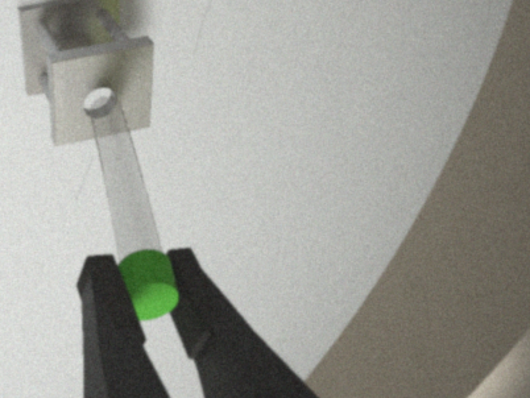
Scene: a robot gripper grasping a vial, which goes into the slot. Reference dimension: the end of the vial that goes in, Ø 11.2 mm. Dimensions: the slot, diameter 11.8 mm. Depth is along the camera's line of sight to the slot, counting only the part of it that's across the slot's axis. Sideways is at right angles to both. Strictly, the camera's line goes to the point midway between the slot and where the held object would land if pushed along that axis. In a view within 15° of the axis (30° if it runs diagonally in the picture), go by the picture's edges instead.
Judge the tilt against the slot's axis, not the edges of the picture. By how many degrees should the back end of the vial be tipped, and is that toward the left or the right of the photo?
9°, toward the right.
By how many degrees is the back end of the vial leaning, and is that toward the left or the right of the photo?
9°, toward the left.
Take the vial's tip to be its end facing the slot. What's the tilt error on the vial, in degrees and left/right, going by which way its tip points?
9° right
